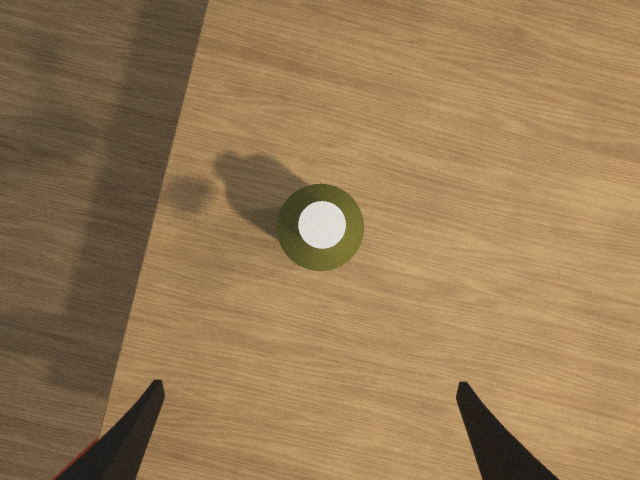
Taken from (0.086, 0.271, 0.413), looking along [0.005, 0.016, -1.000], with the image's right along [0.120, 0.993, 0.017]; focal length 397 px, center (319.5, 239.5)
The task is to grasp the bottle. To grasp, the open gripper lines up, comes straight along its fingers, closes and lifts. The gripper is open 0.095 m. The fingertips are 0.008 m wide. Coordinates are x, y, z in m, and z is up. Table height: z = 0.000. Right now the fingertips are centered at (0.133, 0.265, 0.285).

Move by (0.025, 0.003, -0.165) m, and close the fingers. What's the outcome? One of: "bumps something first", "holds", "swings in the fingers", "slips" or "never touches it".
never touches it

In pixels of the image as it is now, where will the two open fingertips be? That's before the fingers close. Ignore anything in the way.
(255, 336) and (384, 337)

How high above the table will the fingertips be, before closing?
0.120 m
